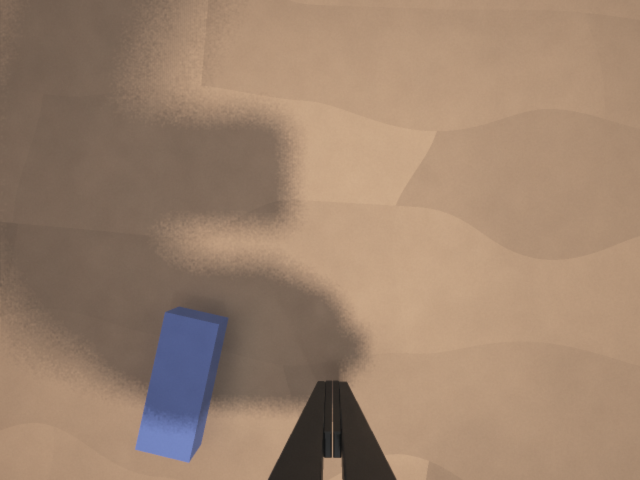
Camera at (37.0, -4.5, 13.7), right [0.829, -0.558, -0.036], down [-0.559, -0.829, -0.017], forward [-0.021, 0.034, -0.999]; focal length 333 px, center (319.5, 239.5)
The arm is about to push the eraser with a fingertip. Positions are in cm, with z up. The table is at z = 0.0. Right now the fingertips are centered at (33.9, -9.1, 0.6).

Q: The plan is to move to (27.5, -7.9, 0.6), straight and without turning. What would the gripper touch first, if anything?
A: The eraser

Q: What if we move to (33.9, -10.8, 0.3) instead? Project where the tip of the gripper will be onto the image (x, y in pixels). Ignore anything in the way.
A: (356, 421)

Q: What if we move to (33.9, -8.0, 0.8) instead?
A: (315, 366)
